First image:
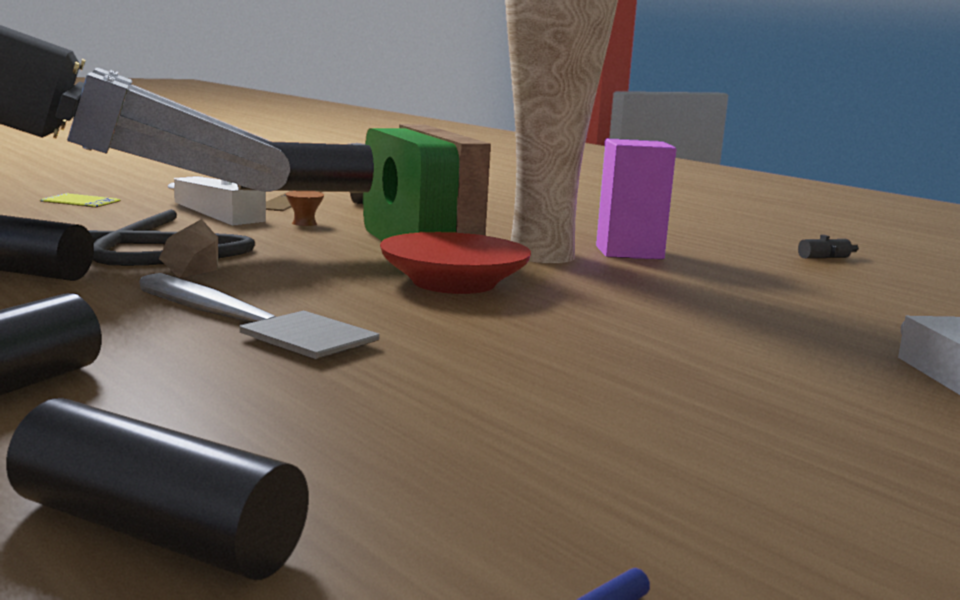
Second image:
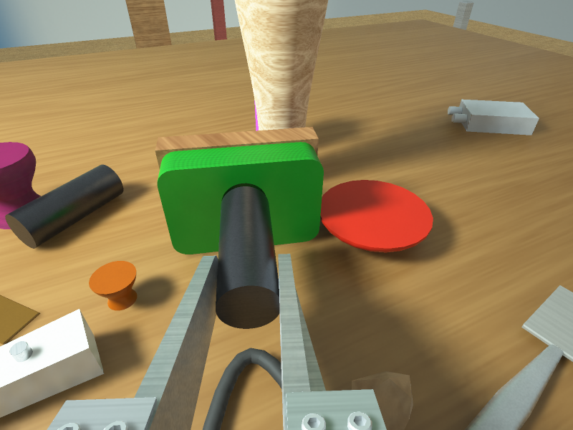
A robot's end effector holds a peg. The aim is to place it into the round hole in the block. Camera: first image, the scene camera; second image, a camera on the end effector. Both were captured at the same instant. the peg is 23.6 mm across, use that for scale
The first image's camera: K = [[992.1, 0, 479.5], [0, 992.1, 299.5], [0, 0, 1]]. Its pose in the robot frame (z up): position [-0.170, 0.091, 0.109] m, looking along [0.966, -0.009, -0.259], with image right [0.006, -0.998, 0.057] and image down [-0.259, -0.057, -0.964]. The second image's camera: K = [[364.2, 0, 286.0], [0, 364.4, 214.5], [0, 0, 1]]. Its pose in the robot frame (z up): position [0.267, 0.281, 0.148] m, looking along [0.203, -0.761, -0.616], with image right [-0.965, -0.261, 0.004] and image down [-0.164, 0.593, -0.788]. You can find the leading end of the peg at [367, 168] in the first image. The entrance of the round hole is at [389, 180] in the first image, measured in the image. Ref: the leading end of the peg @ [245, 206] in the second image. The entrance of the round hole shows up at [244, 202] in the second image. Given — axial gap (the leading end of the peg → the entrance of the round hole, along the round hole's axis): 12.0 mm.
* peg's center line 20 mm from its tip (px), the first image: [327, 167]
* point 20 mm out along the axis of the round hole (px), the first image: [351, 180]
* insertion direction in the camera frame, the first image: [0.91, -0.06, 0.41]
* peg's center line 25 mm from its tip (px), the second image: [246, 239]
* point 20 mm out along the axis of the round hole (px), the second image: [247, 226]
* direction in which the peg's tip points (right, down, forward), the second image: [-0.11, -0.60, 0.80]
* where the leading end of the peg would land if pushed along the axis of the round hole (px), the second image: [243, 193]
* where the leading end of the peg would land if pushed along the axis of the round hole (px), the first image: [390, 168]
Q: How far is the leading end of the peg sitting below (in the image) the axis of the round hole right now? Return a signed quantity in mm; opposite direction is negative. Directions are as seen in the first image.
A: -5.9
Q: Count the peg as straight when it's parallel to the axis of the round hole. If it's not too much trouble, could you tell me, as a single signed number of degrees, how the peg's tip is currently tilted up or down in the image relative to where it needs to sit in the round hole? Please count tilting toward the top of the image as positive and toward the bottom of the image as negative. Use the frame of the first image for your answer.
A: -2°
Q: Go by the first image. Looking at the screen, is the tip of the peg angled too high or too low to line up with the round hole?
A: Too low
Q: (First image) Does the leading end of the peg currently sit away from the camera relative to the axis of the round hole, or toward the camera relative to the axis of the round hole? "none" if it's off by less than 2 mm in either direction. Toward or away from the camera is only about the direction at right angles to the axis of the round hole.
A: none
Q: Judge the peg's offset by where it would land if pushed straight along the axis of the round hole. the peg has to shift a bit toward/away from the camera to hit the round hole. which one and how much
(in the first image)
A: away, 0.8 mm
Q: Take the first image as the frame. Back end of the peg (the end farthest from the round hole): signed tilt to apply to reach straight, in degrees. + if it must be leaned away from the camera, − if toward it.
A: -3°
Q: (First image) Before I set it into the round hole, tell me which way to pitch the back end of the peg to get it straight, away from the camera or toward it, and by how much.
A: Toward the camera by 3°
